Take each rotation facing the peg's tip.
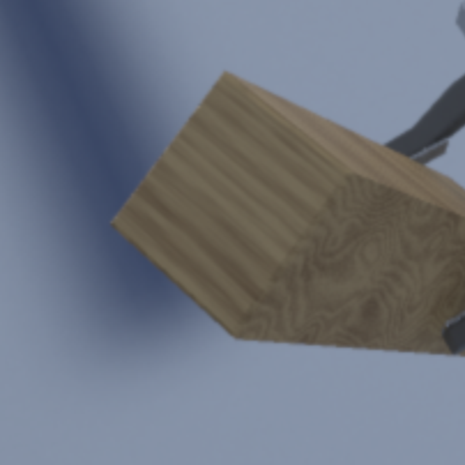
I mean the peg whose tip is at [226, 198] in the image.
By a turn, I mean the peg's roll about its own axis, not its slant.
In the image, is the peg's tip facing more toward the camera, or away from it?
toward

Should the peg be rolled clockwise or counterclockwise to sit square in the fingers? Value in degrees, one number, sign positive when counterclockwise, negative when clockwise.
-19
